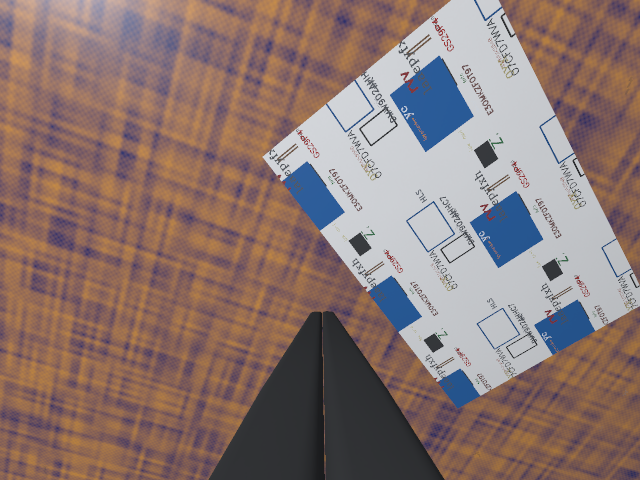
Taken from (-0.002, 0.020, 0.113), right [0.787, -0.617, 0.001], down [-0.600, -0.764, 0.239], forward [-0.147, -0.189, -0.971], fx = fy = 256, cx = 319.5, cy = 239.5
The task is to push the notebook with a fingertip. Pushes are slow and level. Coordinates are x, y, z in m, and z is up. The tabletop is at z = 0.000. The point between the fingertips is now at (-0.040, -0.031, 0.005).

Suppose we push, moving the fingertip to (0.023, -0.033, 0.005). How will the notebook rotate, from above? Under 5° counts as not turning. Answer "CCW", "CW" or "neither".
neither

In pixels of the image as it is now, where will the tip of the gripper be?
(441, 237)
